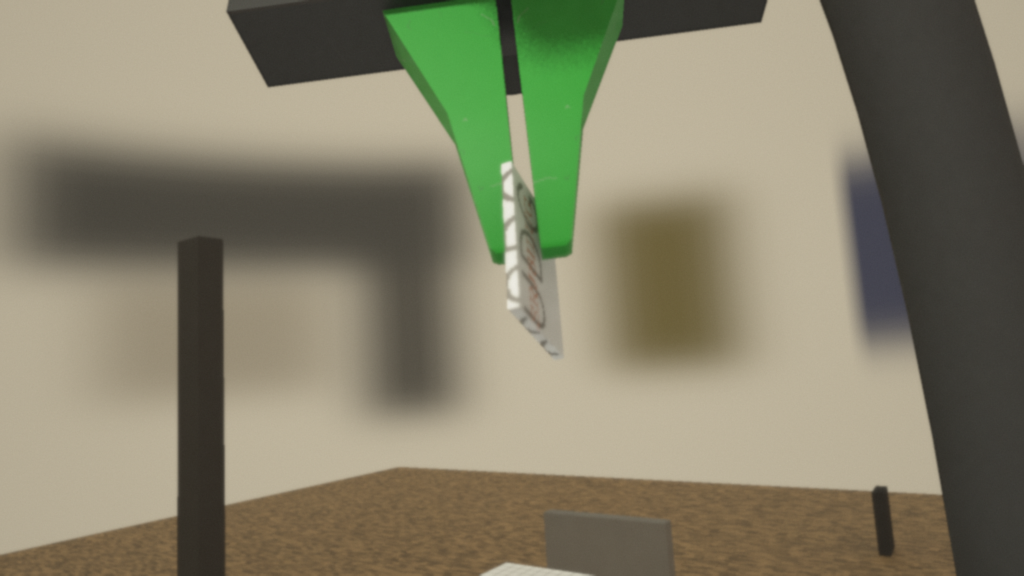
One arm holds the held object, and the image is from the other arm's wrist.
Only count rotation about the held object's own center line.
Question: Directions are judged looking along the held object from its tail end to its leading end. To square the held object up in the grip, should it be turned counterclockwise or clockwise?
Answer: counterclockwise

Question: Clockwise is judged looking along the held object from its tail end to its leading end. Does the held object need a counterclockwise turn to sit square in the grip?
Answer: yes

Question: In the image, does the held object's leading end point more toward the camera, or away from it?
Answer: toward

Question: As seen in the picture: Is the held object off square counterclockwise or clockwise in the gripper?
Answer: counterclockwise

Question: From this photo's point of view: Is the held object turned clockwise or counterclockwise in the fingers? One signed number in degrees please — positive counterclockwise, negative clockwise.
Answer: +17.0
